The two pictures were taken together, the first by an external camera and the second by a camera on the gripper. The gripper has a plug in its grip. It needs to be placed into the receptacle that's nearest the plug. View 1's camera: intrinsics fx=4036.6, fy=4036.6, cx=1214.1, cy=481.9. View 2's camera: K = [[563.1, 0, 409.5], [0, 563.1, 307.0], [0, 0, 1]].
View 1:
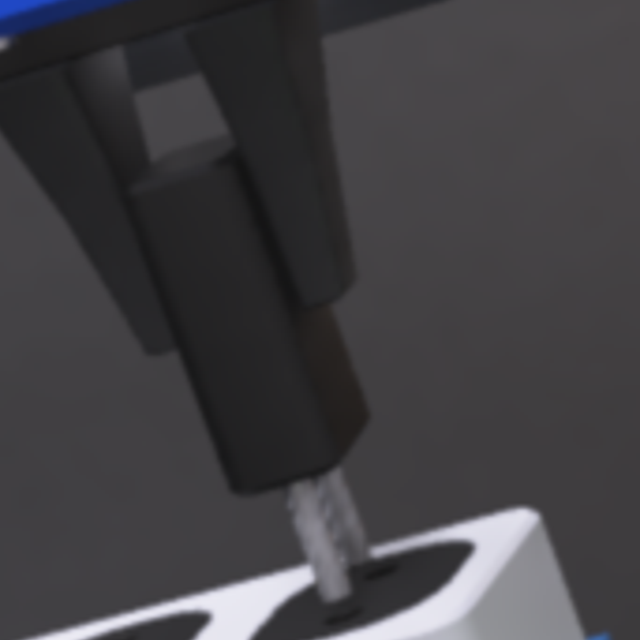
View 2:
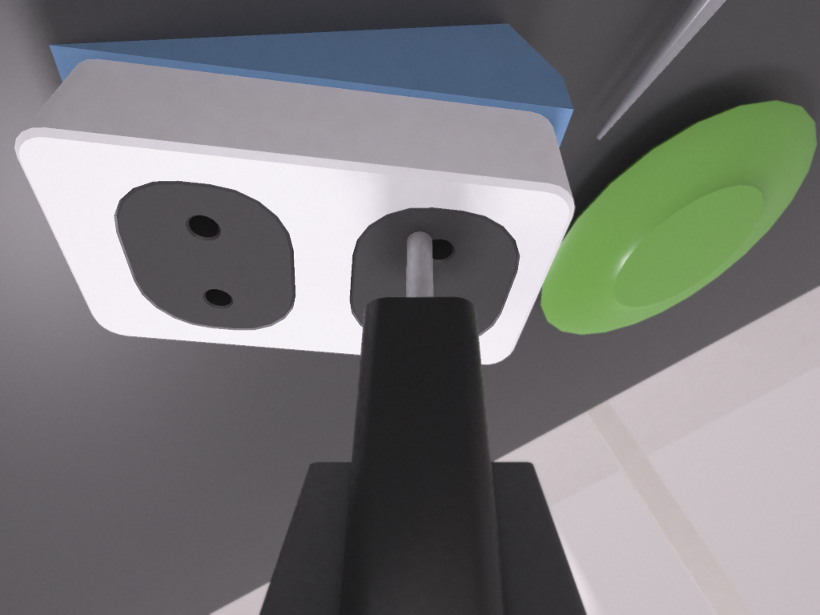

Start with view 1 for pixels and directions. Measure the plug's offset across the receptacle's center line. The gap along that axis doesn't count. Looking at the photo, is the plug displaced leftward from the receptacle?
Yes
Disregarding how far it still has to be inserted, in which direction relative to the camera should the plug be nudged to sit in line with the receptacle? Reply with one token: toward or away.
toward
